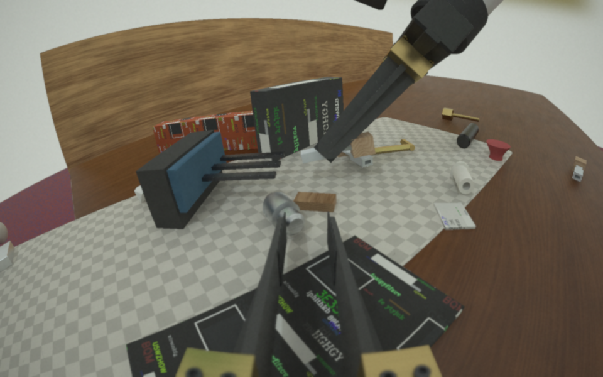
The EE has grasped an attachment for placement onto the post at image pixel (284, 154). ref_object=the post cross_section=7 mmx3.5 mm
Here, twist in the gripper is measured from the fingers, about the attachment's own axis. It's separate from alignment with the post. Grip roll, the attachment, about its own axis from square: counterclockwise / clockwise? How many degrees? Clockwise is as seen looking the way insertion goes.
Can't tell exactly from this view: somewhere between 6.0° counterclockwise and 39.0° counterclockwise. A closer look or another angle would help.
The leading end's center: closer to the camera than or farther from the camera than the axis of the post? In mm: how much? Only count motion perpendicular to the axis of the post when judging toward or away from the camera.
Can't tell exactly from this view: somewhere between 22 mm closer and 1 mm closer. A closer look or another angle would help.
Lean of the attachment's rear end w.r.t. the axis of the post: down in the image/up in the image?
up
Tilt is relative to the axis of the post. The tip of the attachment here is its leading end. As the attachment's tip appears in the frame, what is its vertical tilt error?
Tip tilted down
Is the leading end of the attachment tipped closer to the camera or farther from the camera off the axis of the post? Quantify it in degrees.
closer, 2.1°
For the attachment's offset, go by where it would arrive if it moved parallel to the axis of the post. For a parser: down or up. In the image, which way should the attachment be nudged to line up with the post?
up
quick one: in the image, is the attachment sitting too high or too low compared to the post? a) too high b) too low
b
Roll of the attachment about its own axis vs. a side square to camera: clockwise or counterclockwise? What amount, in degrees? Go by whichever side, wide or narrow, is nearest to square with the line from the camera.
Unclear from this view: somewhere between 4.0° clockwise and 29.0° counterclockwise. I'd look again from closer, or from another side.
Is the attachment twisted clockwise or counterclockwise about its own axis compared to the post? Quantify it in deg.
Can't tell exactly from this view: somewhere between 12.0° clockwise and 22.0° counterclockwise. A closer look or another angle would help.
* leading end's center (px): (301, 157)
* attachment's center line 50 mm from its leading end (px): (358, 145)
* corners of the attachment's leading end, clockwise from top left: (300, 150), (303, 159), (302, 163), (300, 154)
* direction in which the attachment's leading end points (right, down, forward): [-0.97, 0.20, 0.11]
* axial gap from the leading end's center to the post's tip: 17 mm
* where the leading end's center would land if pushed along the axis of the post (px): (283, 157)
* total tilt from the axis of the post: 10.3°
